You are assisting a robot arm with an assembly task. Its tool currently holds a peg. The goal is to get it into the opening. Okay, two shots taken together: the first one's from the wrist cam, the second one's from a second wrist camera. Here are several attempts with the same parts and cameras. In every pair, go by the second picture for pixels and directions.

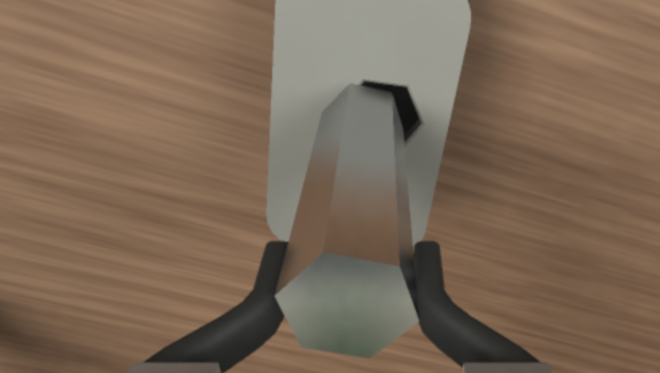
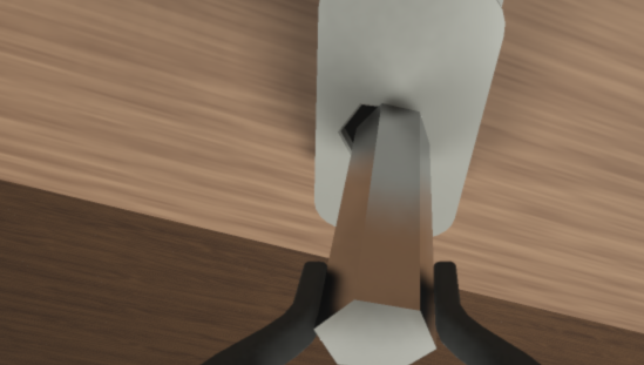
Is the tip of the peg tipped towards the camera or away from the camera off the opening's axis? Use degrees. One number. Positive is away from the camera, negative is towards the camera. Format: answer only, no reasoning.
0

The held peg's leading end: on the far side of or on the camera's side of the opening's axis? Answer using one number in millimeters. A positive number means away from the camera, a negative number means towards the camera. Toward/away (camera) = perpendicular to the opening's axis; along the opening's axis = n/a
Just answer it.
-1.7

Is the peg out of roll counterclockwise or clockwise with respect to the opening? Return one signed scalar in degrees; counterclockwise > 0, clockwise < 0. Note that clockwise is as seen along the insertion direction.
-5

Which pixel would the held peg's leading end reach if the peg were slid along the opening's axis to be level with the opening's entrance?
[393, 135]

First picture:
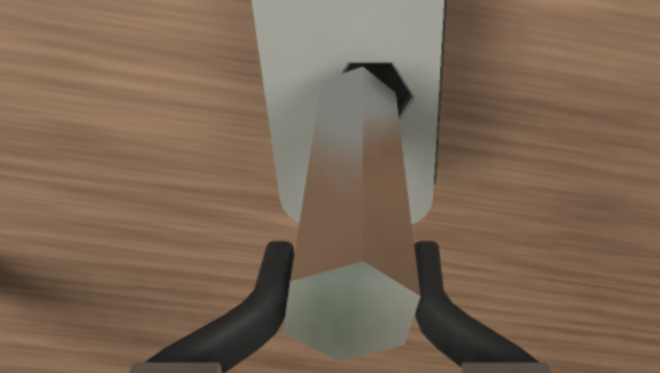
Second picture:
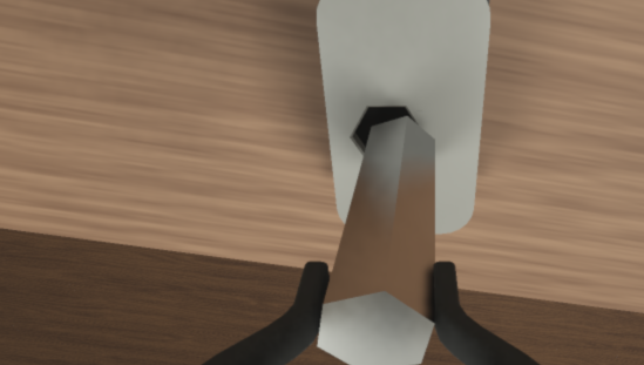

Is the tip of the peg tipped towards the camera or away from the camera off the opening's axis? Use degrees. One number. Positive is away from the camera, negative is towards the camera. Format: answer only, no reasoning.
0

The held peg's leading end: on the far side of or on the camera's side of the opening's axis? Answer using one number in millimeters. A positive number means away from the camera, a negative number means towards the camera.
0.8

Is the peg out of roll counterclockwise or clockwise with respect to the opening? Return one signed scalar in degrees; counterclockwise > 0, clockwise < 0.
18

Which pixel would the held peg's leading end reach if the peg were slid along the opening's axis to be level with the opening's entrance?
[400, 139]
